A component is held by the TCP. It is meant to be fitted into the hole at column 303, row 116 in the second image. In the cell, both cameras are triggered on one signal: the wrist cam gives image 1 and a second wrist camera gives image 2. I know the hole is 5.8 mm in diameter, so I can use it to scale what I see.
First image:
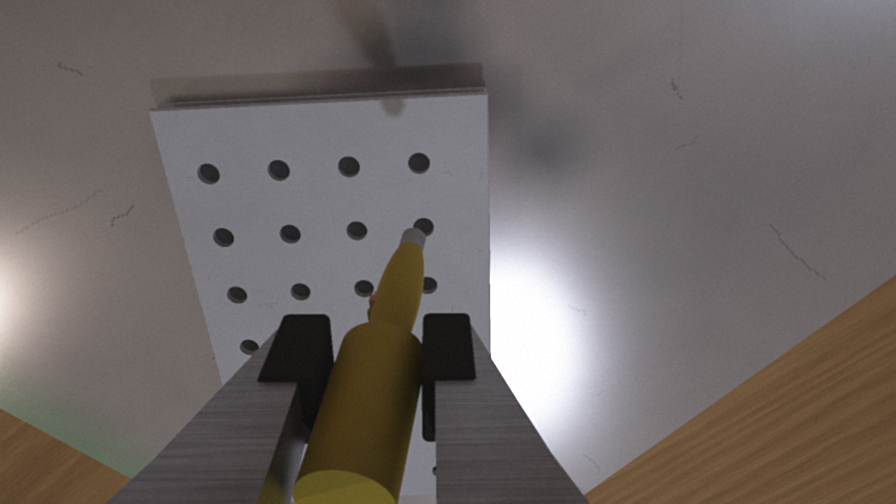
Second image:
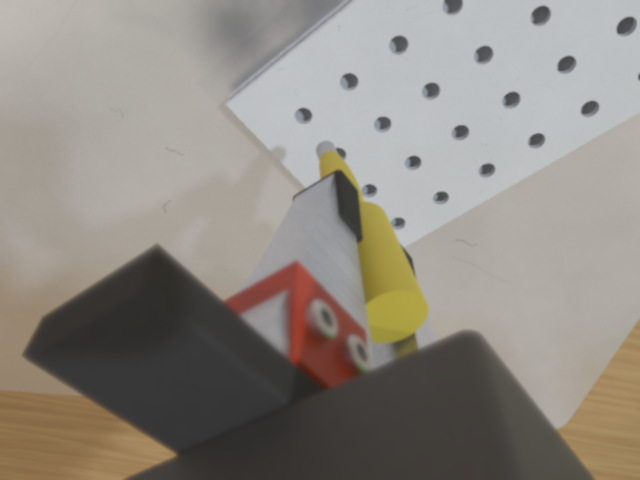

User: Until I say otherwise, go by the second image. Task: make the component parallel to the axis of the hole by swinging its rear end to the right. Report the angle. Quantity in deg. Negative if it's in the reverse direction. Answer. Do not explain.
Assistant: -11
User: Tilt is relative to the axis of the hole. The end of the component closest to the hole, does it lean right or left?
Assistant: It leans left.
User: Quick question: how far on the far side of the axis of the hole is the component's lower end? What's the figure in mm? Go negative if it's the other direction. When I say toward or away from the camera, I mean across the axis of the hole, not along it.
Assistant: -4.2
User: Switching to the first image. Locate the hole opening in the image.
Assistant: (419, 163)
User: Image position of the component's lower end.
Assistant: (413, 237)
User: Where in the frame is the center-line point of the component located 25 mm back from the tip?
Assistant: (395, 309)
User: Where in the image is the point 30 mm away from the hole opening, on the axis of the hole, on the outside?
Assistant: (416, 206)
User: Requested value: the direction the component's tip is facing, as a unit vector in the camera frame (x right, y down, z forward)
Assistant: [0.10, -0.57, 0.82]
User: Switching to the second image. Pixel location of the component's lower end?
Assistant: (325, 148)
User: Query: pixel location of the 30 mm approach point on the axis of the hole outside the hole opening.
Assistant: (300, 163)
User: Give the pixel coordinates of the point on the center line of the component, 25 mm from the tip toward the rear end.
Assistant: (345, 199)
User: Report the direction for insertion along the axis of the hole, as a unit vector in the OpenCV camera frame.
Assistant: [0.00, -0.62, 0.79]
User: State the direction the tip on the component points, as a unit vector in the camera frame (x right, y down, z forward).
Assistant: [-0.19, -0.62, 0.76]
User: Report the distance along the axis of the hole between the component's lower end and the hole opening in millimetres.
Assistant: 29.1 mm
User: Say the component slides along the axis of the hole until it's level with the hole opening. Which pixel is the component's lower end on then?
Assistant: (324, 104)
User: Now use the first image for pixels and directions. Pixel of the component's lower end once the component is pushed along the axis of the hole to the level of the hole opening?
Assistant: (416, 191)
